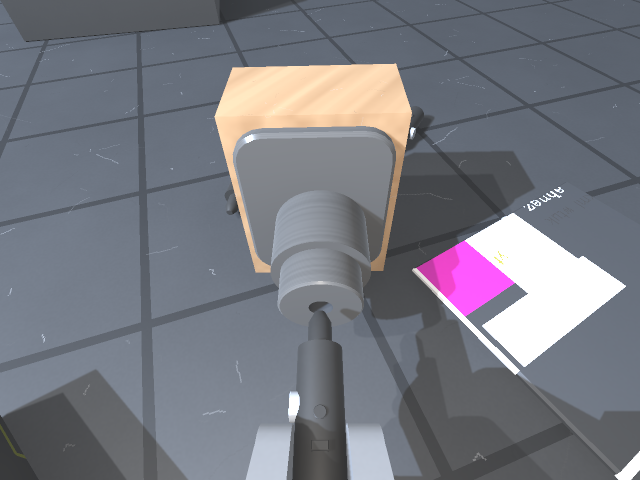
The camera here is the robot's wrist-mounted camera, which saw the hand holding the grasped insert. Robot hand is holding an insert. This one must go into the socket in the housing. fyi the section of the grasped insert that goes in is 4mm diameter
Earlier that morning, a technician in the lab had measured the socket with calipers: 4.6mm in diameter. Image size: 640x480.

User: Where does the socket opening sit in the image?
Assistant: (320, 307)

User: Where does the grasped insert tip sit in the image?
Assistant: (319, 313)

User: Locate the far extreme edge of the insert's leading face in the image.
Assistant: (320, 316)

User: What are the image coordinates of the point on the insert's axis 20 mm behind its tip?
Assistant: (319, 439)

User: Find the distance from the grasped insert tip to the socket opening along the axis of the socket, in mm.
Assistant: 2.8 mm

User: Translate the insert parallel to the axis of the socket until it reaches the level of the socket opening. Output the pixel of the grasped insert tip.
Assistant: (319, 299)

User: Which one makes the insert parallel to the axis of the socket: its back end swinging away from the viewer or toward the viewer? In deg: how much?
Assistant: 0.0°

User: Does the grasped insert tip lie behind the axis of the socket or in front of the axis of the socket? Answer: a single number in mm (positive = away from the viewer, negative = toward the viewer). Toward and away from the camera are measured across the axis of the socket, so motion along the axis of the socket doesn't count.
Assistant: -2.9

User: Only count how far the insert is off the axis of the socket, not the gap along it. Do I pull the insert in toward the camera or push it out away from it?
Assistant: Push it out away from the camera, 2.9 mm.

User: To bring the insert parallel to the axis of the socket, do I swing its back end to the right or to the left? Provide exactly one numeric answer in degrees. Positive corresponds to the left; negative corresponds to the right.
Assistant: 0.0

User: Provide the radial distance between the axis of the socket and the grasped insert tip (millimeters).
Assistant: 2.9 mm
